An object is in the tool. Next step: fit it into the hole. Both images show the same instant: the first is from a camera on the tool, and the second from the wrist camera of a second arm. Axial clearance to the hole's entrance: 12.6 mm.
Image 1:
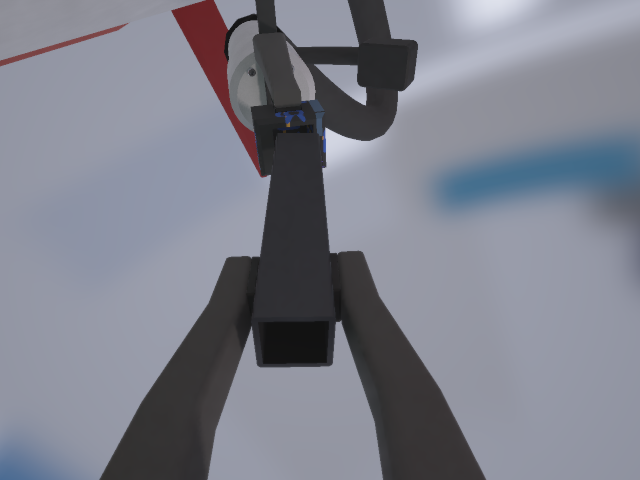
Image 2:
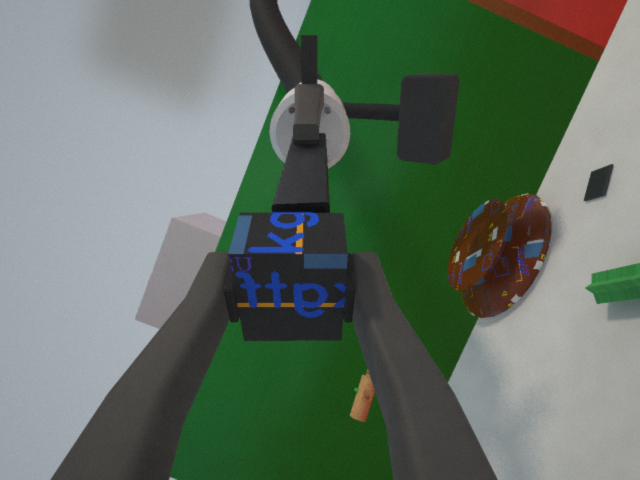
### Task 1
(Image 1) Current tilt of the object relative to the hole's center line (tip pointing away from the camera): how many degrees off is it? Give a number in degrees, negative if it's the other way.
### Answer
4
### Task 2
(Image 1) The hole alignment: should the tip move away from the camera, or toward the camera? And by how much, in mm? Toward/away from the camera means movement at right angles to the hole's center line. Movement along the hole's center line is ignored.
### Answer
away, 2.0 mm
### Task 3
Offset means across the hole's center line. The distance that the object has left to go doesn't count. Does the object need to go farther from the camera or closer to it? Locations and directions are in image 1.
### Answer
Farther from the camera, by 2.0 mm.
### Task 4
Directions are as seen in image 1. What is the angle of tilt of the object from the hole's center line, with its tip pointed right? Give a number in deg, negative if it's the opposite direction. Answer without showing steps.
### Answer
10
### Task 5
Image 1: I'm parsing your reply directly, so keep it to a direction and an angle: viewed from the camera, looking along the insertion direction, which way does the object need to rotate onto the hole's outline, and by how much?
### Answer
counterclockwise 3°
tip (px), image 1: [298, 153]
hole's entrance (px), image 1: [294, 145]
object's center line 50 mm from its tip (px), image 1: [297, 210]
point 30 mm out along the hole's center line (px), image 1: [305, 173]
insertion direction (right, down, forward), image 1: [-0.21, -0.61, 0.76]
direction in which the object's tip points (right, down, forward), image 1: [-0.03, -0.62, 0.79]
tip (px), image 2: [302, 229]
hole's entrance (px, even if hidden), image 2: [295, 252]
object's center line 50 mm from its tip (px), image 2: [306, 182]
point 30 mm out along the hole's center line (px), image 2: [298, 202]
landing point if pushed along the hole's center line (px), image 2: [301, 252]
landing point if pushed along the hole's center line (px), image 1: [293, 142]
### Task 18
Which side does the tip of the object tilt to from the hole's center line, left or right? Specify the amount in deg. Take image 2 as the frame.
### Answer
left, 2°
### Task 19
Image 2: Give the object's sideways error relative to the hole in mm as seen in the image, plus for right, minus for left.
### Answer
+2.0 mm
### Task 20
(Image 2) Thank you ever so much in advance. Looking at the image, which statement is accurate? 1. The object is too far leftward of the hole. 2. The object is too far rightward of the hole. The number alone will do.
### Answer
2
